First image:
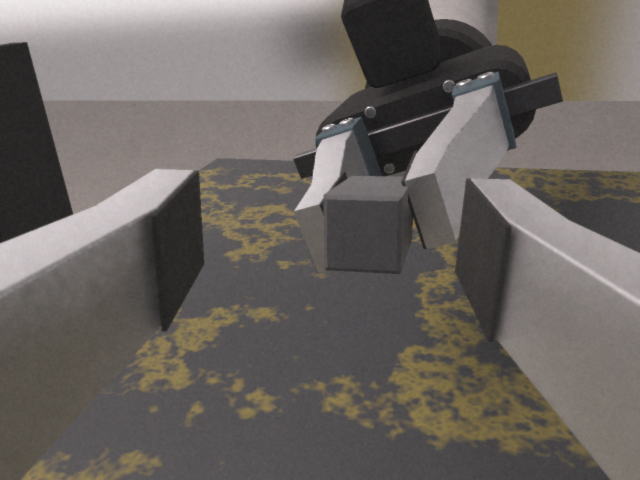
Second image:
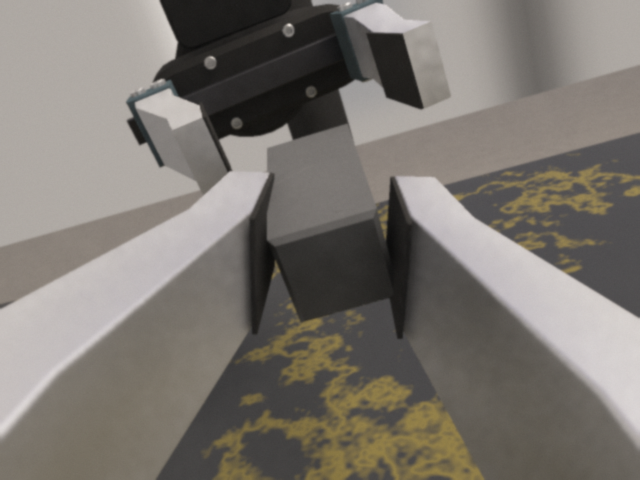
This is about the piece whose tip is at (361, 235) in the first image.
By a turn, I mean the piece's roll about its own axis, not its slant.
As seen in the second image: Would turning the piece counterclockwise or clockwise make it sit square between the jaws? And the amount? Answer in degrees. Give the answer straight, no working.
Clockwise, 17°

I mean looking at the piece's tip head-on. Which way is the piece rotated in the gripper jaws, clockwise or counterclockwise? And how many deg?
Clockwise, 17°
